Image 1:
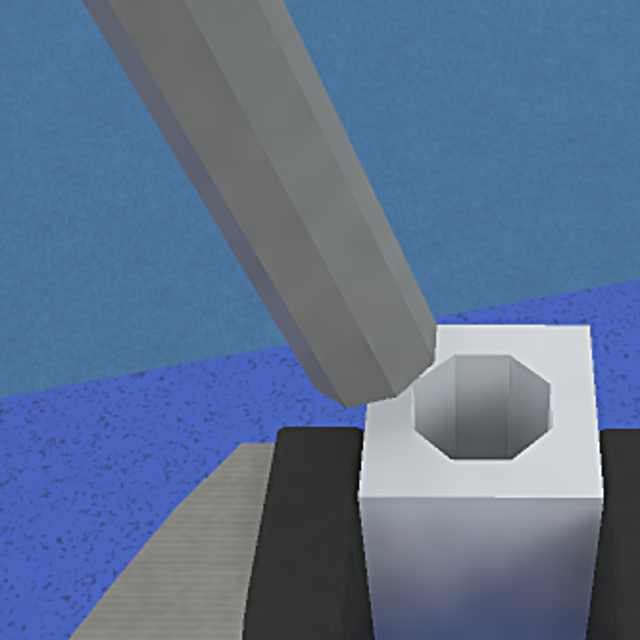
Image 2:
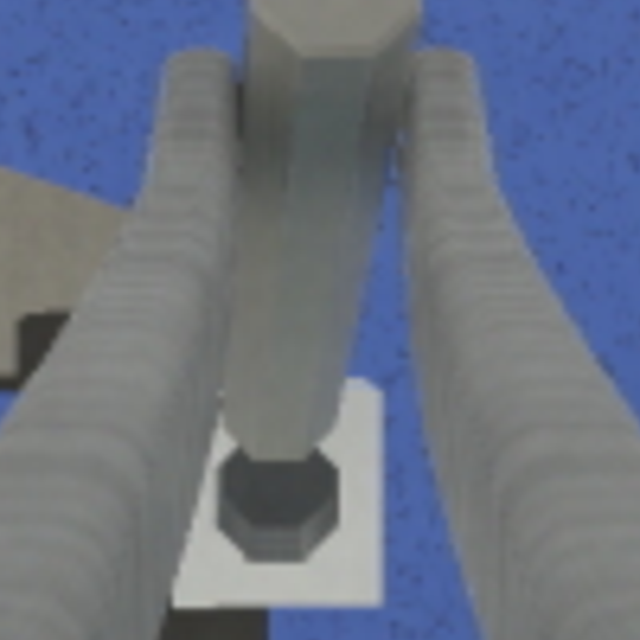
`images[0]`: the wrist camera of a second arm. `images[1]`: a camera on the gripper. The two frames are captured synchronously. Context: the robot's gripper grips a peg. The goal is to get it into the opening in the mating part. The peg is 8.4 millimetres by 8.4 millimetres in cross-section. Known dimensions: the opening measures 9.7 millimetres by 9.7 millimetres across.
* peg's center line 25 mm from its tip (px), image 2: [293, 299]
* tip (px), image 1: [378, 361]

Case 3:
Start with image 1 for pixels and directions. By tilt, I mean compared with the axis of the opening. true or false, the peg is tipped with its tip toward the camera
true
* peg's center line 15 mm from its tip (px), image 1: [284, 185]
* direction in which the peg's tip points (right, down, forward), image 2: [-0.05, 0.48, 0.88]
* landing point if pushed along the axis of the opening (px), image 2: [278, 405]
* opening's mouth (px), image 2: [277, 498]
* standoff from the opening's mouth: 0.004 m

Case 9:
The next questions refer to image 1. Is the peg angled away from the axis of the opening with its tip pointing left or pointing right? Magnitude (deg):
right, 18°
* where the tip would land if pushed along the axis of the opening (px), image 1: [382, 403]
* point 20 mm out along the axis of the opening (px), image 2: [276, 519]
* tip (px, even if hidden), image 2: [278, 407]
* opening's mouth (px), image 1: [481, 405]
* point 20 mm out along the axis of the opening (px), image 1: [483, 173]

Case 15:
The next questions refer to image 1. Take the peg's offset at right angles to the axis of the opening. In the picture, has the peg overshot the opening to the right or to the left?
It has overshot to the left.

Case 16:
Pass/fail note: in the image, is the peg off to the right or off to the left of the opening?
Off to the left
